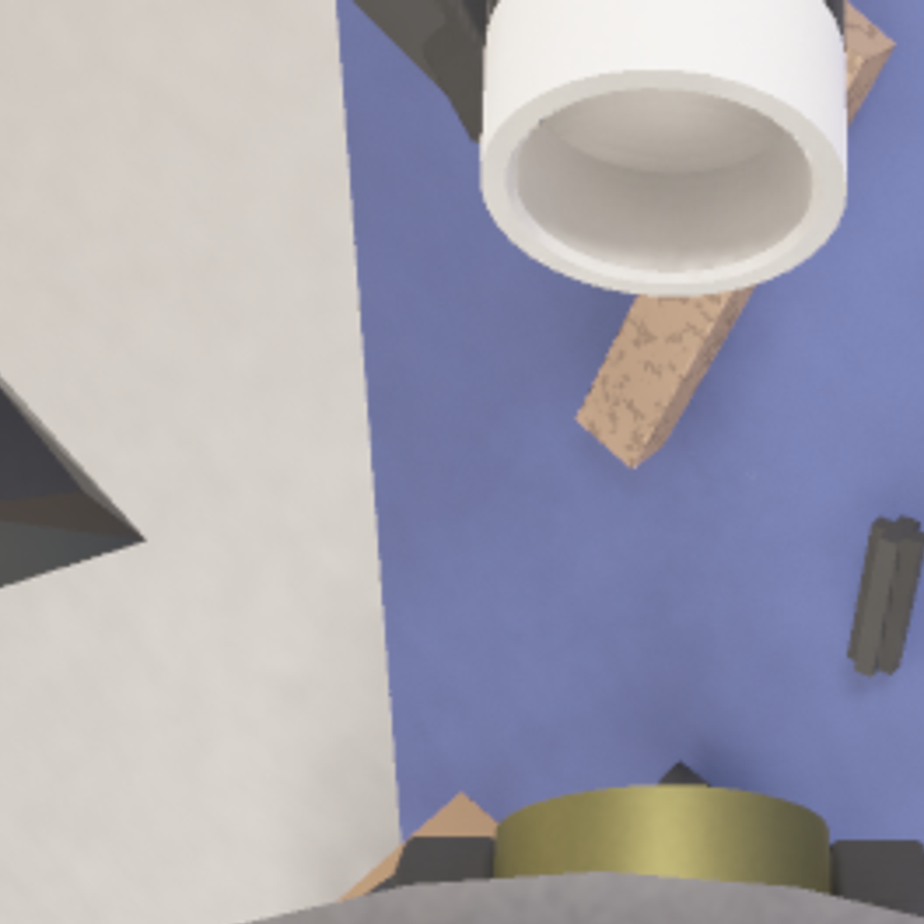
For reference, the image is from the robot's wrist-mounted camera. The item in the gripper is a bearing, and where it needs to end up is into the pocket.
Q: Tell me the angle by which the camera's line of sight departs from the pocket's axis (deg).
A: 55.6
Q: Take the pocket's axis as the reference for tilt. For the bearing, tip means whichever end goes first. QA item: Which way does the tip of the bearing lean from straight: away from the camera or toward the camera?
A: The tip leans 5.5° away from the camera.
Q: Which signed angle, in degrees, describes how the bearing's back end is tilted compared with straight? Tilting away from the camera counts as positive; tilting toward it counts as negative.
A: -5.5°
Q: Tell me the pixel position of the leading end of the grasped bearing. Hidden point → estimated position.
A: (663, 838)
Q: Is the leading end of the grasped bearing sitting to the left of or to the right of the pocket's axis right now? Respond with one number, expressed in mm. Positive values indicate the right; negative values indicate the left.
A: 0.5
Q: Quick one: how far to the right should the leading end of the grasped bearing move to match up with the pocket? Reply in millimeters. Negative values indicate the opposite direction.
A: -0.5
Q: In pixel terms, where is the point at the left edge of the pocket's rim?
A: (515, 190)
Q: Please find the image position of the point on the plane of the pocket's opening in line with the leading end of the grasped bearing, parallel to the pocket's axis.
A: (671, 148)
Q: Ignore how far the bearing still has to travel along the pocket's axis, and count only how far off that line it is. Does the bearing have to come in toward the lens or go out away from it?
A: out
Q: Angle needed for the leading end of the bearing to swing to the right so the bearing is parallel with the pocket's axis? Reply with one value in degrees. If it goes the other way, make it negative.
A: 1.3
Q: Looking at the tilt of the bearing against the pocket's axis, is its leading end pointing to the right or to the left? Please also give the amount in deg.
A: 1.3 degrees left
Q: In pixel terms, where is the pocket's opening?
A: (664, 196)
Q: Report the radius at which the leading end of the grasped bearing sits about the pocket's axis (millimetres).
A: 6.7
